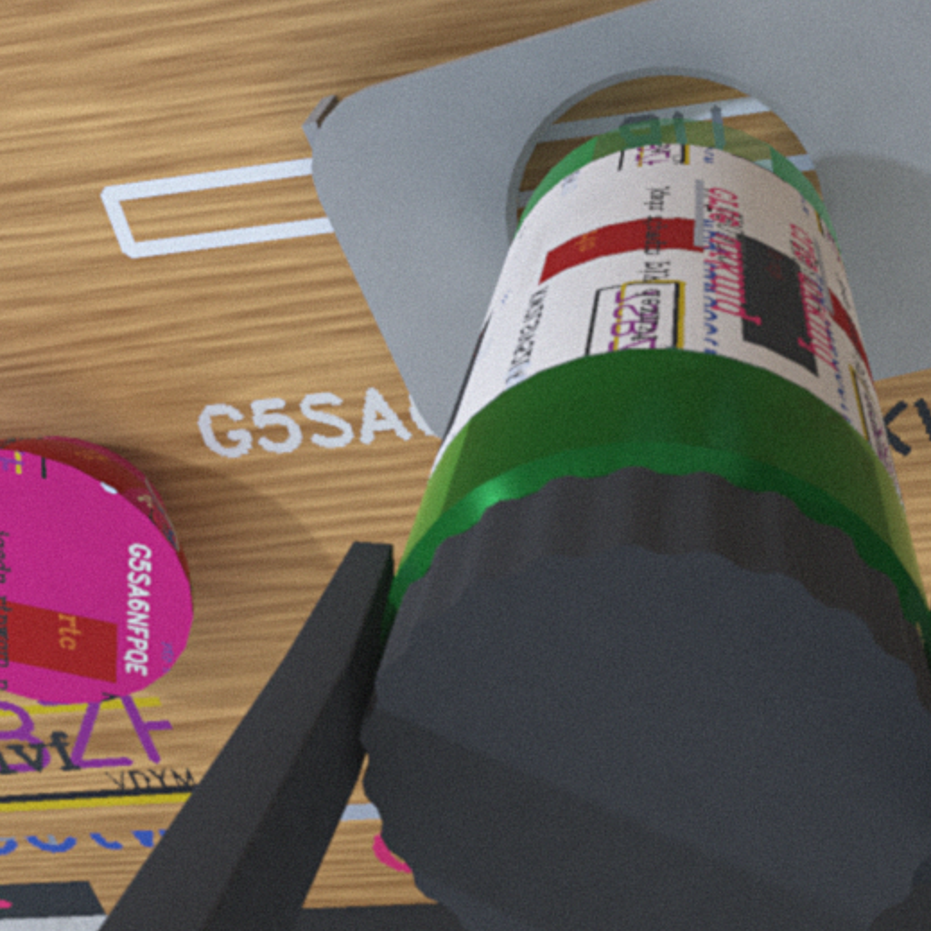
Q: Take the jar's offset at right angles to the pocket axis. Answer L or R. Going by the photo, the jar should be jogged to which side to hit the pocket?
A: L
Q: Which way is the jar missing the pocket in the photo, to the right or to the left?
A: It's missing it to the right.
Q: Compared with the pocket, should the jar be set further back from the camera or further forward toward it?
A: Further back
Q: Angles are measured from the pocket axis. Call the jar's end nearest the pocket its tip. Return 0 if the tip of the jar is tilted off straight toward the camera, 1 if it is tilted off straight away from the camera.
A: 1
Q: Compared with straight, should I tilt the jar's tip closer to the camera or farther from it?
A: Closer to the camera.
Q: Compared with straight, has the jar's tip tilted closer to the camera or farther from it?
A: Farther from the camera.
